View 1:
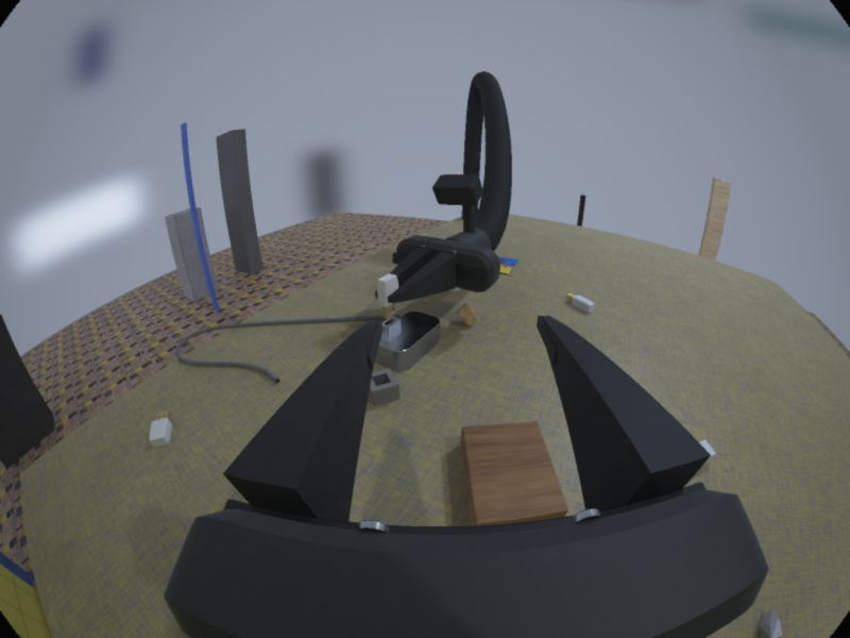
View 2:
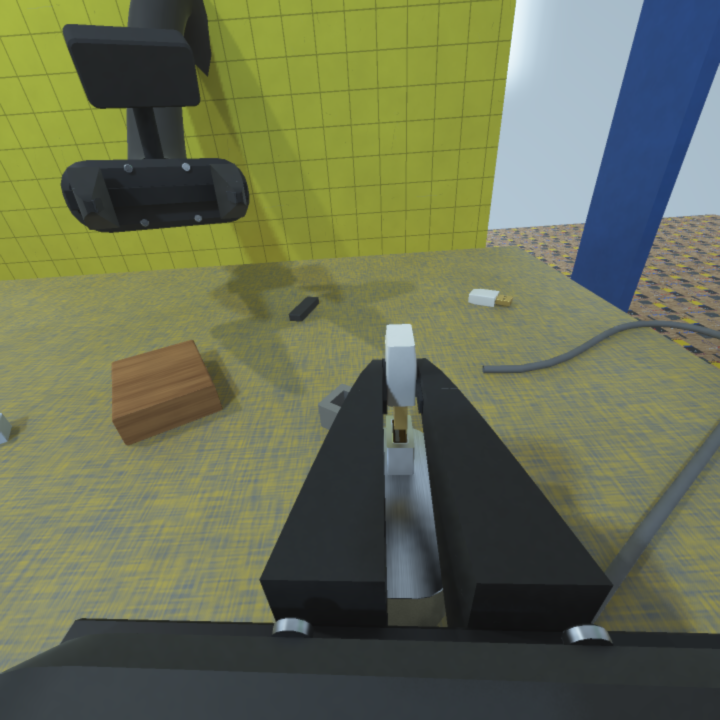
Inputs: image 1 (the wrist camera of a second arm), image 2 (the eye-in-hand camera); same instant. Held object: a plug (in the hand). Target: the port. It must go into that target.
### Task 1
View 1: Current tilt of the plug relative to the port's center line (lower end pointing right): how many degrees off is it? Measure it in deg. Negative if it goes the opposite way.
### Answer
0
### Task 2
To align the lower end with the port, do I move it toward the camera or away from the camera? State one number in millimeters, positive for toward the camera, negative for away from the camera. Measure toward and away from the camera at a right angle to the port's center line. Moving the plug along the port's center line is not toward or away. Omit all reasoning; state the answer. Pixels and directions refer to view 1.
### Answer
0.1
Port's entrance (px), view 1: (390, 321)
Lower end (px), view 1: (389, 315)
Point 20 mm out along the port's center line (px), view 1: (388, 300)
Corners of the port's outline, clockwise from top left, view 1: (383, 324), (392, 317), (397, 319), (387, 325)
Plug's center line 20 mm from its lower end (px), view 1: (388, 293)
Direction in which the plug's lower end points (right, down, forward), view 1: [0.01, 0.87, 0.49]
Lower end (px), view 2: (400, 418)
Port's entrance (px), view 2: (399, 430)
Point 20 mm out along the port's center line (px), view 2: (399, 387)
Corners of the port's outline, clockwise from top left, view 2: (392, 419), (405, 419), (407, 443), (393, 443)
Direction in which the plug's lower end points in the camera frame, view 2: [0.06, 0.85, 0.53]
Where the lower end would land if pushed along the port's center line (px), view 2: (400, 430)
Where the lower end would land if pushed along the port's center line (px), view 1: (390, 321)
